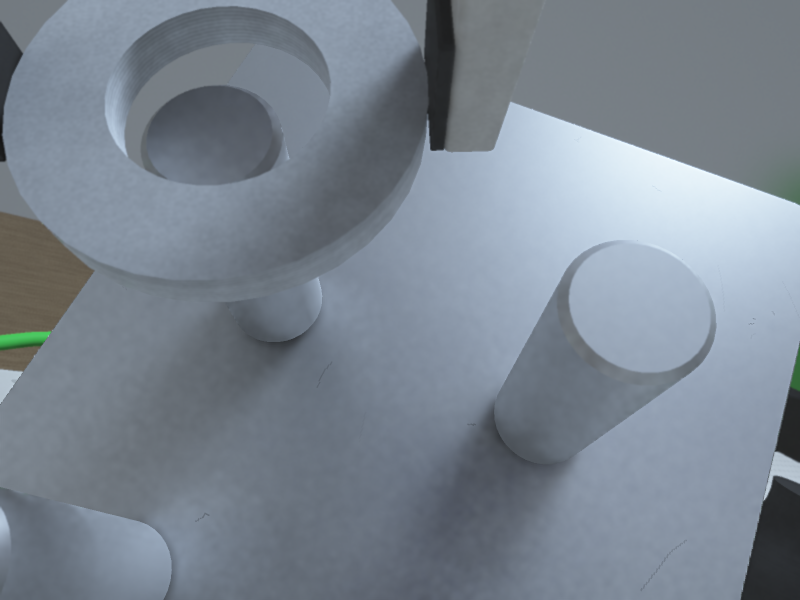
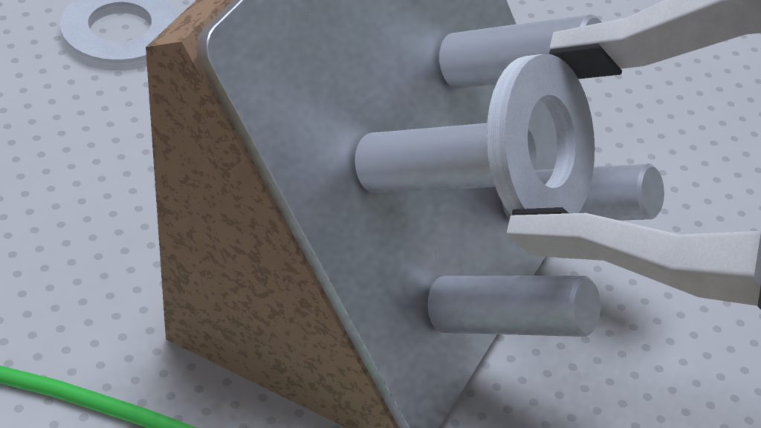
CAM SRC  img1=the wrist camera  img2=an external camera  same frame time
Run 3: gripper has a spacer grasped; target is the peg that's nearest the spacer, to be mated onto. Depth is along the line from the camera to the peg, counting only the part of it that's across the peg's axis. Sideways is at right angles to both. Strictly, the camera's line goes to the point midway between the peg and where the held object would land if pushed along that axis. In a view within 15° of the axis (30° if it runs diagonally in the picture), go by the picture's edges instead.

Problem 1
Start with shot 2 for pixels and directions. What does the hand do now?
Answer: It's lined up and straight, so guide it straight on.
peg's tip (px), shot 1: (209, 135)
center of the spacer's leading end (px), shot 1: (230, 123)
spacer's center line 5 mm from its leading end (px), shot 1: (221, 99)
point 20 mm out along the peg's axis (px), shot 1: (166, 29)
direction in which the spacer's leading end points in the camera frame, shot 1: [0.00, 0.38, 0.92]
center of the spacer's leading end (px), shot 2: (533, 142)
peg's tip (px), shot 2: (521, 152)
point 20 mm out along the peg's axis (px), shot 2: (575, 149)
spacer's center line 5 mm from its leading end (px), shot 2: (547, 141)
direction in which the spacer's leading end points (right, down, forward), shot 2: [-0.79, 0.03, 0.61]
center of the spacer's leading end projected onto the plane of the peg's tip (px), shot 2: (524, 143)
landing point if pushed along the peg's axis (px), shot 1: (235, 138)
